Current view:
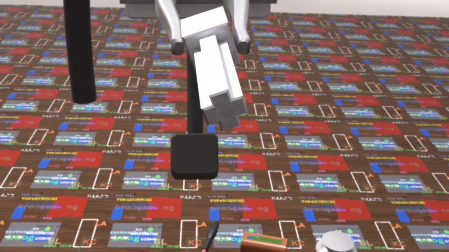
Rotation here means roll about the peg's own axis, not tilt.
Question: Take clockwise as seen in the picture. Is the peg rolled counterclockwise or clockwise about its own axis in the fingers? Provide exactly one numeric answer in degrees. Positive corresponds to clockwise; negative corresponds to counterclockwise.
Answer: -18.5
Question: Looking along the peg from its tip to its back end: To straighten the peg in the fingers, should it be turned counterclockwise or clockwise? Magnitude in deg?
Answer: Clockwise, 18.5 degrees
